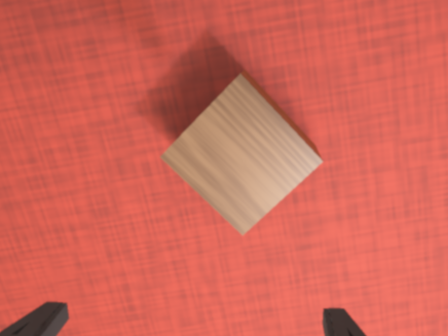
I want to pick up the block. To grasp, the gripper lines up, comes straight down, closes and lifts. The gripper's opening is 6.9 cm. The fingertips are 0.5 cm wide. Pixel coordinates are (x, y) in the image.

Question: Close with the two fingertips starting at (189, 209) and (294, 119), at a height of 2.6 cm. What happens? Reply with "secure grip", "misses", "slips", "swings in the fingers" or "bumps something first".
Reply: secure grip
